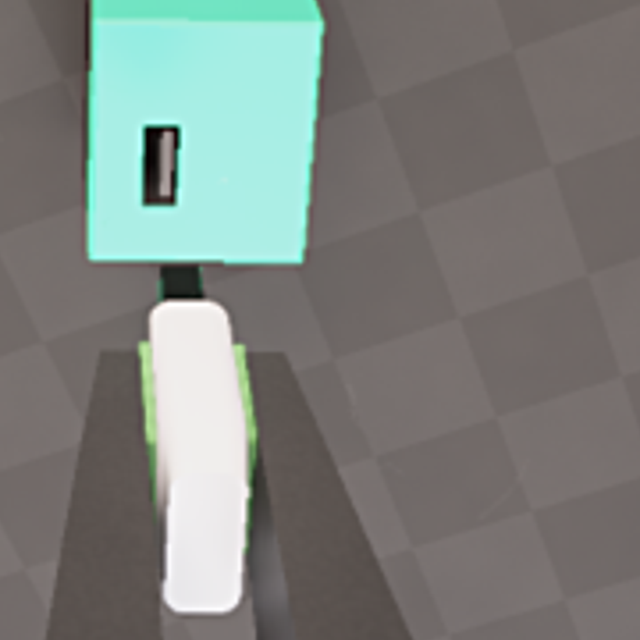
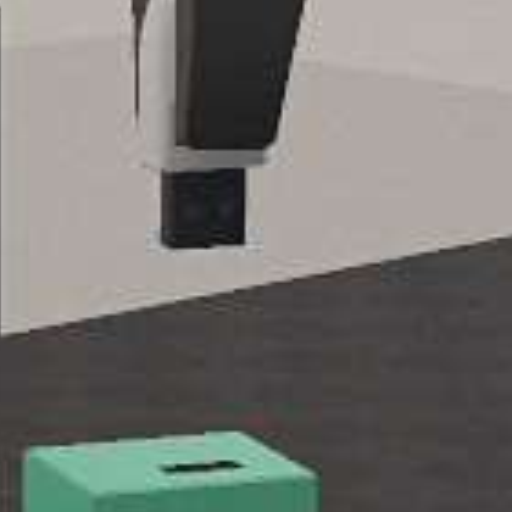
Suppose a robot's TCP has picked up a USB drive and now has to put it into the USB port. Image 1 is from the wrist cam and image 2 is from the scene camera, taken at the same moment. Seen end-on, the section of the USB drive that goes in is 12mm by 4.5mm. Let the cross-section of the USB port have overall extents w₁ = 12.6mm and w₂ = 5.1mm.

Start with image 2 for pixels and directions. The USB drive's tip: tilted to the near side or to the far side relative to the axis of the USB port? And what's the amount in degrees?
0°
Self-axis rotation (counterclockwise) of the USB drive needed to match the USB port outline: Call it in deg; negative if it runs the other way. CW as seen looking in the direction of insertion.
0
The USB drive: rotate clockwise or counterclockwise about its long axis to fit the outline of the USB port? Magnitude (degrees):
0°
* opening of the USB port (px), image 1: (160, 166)
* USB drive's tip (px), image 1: (177, 309)
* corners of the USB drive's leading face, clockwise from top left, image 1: (159, 263), (200, 264), (195, 354), (155, 354)
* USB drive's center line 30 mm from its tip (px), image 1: (199, 491)
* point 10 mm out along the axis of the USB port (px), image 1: (164, 204)
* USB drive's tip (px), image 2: (202, 245)
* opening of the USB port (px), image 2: (201, 467)
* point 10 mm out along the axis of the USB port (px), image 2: (202, 401)
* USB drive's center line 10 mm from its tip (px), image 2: (203, 178)
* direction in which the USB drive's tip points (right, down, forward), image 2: [-0.02, 0.97, 0.22]
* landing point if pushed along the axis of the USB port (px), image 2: (199, 467)
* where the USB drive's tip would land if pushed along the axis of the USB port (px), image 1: (161, 164)
